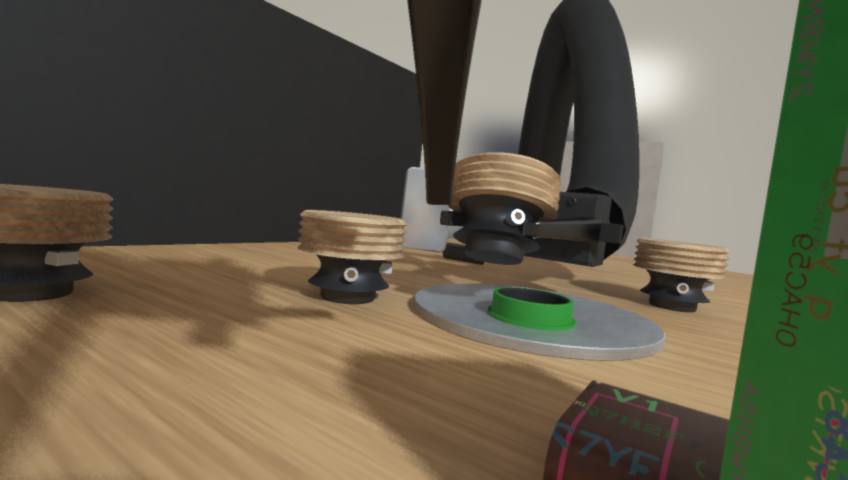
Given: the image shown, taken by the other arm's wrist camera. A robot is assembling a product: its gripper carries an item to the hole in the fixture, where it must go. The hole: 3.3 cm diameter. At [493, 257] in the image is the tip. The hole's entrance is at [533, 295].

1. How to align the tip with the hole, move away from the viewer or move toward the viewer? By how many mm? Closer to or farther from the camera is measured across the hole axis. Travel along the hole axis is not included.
Unclear from this view: probably between 8.0 mm toward and 3.0 mm away. I'd look again from closer, or from another side.

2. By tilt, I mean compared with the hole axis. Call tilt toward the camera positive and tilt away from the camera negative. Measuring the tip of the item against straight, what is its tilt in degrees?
+19°

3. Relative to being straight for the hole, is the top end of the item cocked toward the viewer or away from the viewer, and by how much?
Away from the viewer, 19°

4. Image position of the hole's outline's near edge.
[534, 302]

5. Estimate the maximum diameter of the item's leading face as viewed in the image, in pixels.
57 px

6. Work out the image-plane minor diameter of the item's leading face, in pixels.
12 px

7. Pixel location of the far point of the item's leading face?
[493, 263]

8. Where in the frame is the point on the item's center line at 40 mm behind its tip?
[504, 185]

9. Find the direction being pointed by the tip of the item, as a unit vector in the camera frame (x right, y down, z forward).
[-0.18, 0.96, -0.23]

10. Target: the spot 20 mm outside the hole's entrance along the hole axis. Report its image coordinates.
[538, 255]

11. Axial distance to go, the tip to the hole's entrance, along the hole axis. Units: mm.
15.5 mm

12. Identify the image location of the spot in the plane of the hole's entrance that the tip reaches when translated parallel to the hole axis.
[489, 287]
